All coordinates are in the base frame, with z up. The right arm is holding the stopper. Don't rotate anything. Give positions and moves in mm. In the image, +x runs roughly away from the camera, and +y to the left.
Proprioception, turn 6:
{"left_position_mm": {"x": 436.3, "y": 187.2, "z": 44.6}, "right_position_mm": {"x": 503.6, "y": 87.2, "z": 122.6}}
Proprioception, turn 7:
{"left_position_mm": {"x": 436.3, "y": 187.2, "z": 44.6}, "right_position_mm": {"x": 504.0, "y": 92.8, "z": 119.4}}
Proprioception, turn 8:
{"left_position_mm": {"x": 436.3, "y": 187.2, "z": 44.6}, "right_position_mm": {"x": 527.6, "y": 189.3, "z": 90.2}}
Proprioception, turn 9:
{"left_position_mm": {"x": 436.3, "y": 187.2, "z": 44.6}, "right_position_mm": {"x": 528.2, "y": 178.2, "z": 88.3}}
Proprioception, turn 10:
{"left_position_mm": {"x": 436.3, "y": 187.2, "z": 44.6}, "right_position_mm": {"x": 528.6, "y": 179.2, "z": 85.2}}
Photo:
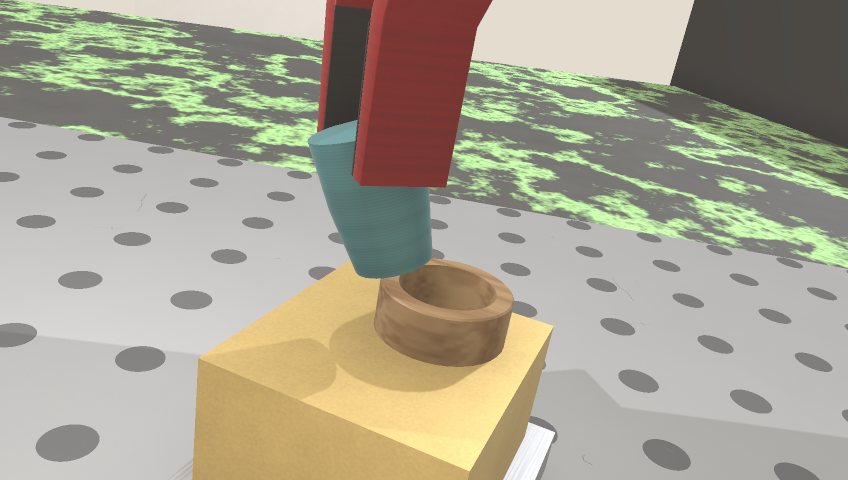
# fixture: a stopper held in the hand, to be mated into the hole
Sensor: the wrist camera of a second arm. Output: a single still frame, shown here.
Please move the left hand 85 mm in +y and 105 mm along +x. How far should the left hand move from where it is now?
{"x": 105.0, "y": 85.0, "z": 0.0}
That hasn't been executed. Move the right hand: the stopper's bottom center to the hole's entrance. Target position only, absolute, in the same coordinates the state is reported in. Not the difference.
{"x": 531.3, "y": 166.0, "z": 79.5}
